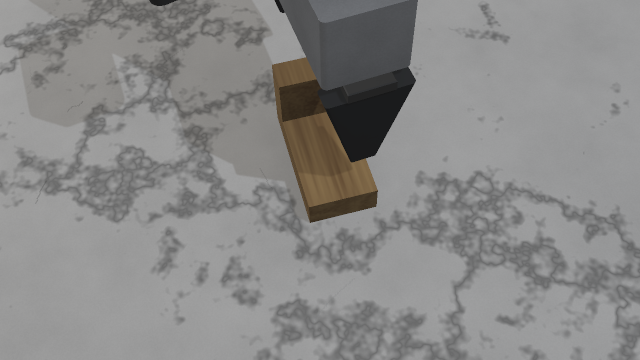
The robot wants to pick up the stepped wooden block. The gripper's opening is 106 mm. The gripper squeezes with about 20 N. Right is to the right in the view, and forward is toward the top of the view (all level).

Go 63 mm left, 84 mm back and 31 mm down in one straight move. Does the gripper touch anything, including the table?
No
